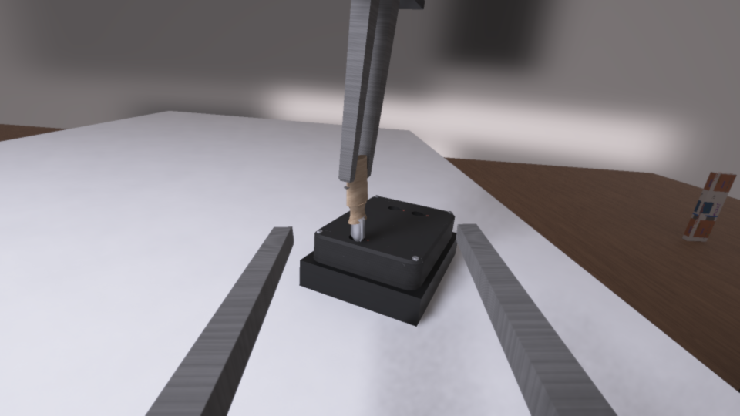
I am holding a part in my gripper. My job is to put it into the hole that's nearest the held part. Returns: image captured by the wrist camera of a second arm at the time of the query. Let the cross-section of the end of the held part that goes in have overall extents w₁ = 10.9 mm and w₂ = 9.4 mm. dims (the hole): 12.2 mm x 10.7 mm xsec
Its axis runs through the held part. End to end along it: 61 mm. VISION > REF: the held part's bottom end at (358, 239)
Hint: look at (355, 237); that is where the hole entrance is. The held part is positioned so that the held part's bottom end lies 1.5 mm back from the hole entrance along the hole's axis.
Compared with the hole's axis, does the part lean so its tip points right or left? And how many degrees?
5 deg right
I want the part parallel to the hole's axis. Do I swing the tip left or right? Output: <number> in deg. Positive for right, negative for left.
-5
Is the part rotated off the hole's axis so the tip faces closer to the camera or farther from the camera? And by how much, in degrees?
9 deg farther
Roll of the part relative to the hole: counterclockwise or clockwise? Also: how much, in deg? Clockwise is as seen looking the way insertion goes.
Unclear from this view: somewhere between 39 deg clockwise and 8 deg clockwise. A closer look or another angle would help.
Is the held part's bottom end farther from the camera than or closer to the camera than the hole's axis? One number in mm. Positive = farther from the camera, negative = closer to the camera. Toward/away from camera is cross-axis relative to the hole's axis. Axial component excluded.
-6.5
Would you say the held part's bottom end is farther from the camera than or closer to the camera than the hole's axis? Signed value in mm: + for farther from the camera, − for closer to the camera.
-6.5
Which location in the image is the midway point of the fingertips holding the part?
(355, 179)
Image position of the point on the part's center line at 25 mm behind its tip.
(357, 208)
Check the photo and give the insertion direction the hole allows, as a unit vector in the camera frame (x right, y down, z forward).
[-0.09, 0.93, 0.35]
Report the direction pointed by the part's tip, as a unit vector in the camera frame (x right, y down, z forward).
[0.00, 0.87, 0.49]
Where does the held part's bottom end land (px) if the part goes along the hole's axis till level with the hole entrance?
(357, 241)
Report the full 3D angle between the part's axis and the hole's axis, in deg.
10
